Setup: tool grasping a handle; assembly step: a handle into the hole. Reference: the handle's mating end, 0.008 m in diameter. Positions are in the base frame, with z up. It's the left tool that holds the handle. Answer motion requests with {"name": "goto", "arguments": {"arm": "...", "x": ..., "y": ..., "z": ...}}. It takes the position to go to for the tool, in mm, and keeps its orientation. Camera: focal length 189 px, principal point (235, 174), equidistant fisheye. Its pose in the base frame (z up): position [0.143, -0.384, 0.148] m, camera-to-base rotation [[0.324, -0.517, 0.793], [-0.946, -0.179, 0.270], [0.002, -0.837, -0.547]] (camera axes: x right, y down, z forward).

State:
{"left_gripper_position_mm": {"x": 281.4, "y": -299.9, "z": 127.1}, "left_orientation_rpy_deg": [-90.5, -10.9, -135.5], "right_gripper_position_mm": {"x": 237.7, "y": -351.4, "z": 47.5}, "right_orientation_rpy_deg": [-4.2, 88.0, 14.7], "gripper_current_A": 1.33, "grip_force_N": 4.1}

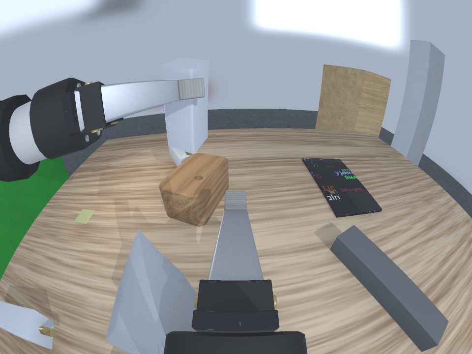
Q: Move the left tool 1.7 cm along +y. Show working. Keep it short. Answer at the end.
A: Now at {"x": 281.4, "y": -299.9, "z": 127.1}
Move by {"x": 0.0, "y": 17.0, "z": 0.0}
x: 281.4 + 0.0 = 281.4
y: -299.9 + 17.0 = -282.9
z: 127.1 + 0.0 = 127.1
Answer: {"name": "goto", "arguments": {"arm": "left", "x": 281.4, "y": -282.9, "z": 127.1}}
